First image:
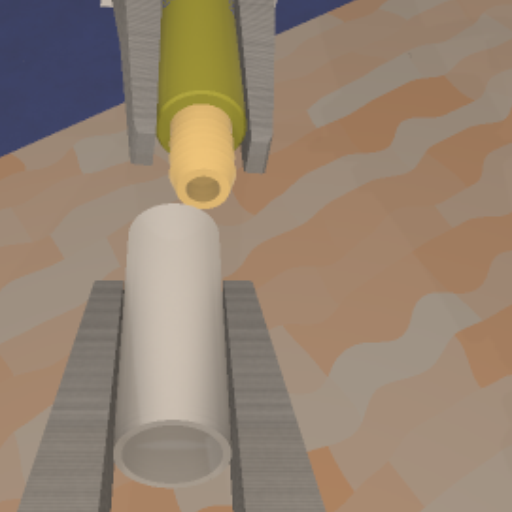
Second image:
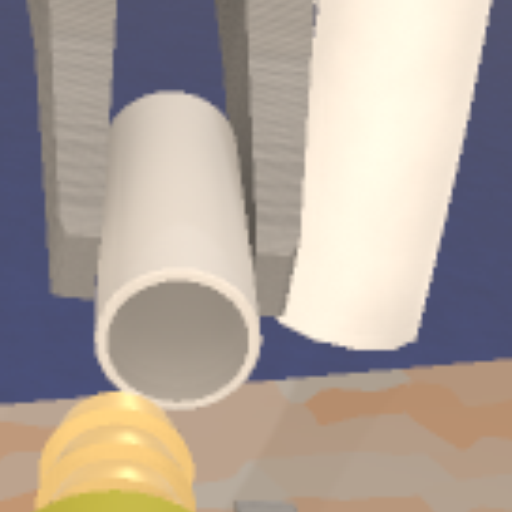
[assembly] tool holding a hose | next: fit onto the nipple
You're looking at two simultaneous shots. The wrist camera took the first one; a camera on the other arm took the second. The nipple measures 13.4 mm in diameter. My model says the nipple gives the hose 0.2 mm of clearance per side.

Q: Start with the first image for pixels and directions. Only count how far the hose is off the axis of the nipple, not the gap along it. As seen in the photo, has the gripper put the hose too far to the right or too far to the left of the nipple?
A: It has put it too far to the left.
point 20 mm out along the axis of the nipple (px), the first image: (206, 267)

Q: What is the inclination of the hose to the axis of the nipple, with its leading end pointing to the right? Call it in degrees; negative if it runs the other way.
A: 0

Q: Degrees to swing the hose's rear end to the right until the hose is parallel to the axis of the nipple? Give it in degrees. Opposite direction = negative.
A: 0

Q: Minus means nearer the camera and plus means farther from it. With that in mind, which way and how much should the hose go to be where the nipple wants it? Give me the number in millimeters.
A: +1.9 mm
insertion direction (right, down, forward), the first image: [-0.02, -0.54, 0.84]
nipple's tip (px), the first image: (203, 189)
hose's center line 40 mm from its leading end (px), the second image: (170, 157)
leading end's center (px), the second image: (177, 342)
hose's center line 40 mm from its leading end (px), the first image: (172, 446)
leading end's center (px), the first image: (173, 235)
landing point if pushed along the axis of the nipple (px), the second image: (181, 430)
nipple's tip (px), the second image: (116, 441)
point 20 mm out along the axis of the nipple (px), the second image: (118, 320)
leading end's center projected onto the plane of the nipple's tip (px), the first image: (174, 182)
